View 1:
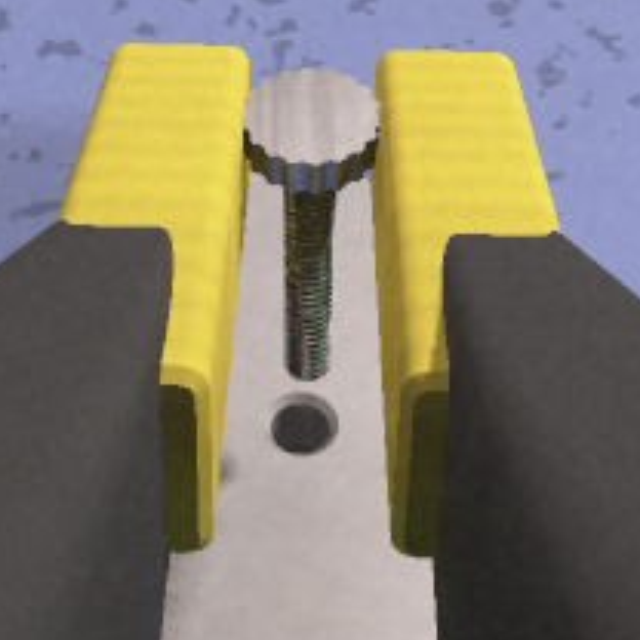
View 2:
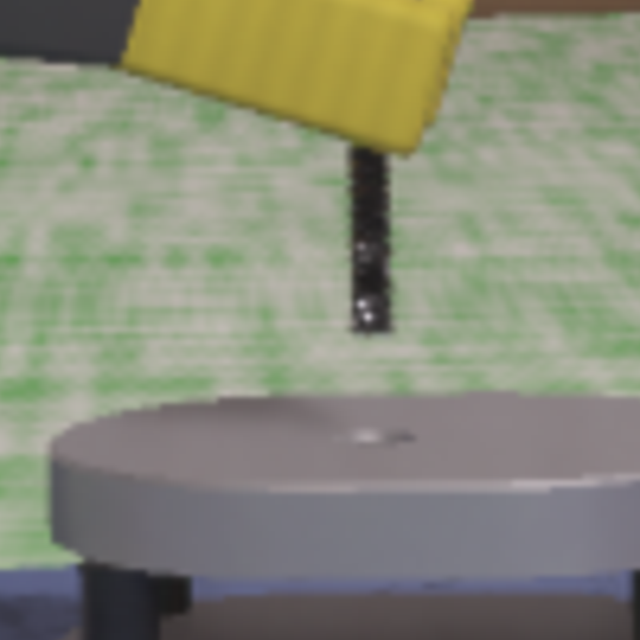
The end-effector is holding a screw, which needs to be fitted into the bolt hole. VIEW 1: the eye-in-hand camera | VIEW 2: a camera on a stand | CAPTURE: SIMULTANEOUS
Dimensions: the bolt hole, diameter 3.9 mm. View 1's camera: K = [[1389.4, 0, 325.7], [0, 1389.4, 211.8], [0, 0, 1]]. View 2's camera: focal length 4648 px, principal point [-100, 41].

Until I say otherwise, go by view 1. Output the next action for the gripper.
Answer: It's lined up and straight, so push it straight in.
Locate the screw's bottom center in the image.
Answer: [307, 363]
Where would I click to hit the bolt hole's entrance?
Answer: [300, 423]
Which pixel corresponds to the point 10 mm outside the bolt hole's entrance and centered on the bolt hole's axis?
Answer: [302, 331]
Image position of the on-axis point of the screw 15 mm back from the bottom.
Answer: [310, 201]
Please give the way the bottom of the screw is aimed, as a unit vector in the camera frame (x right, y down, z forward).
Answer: [-0.02, 0.67, 0.74]
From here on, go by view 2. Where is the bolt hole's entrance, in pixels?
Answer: [374, 437]
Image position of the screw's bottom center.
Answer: [372, 334]
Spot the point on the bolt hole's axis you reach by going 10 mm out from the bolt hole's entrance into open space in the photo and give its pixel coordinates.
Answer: [370, 281]
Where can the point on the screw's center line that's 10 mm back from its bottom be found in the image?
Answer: [368, 177]
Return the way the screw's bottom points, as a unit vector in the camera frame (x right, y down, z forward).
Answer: [0.03, 1.00, 0.08]
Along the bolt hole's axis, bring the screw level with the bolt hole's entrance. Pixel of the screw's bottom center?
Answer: [375, 438]
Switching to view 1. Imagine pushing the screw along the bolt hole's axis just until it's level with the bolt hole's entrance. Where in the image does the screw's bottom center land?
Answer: [305, 423]
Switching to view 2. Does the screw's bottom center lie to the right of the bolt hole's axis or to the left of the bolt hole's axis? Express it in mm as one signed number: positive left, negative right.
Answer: 0
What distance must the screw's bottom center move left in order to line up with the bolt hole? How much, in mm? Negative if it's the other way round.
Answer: 0
